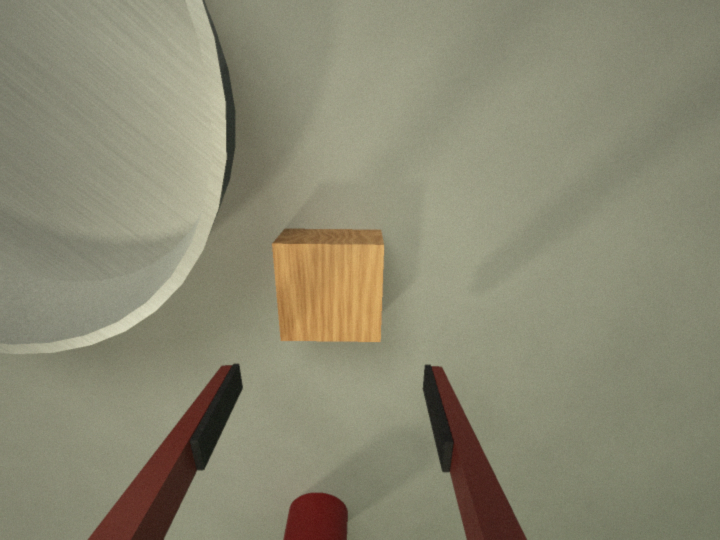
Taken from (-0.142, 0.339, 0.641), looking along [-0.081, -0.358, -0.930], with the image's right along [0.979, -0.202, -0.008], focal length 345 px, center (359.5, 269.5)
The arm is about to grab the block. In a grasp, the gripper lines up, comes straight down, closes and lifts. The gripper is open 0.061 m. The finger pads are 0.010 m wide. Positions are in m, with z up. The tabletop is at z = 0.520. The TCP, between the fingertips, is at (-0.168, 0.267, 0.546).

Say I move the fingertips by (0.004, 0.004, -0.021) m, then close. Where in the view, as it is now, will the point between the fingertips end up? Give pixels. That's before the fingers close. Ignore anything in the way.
(343, 331)

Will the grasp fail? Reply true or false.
true

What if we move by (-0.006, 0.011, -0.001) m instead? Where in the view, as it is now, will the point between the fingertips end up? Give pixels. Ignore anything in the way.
(307, 349)
